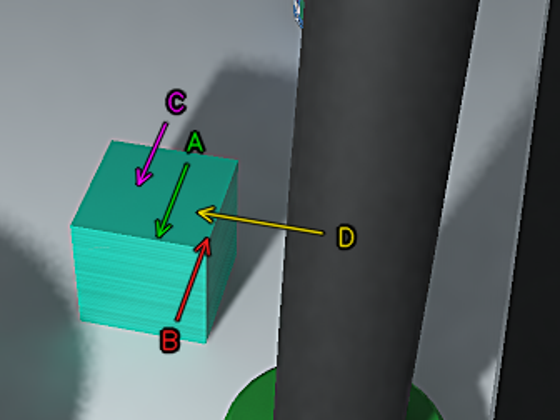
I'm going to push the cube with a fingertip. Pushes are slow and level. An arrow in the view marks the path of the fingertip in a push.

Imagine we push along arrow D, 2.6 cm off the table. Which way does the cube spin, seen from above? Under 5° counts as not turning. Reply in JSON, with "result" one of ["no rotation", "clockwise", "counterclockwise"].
{"result": "counterclockwise"}
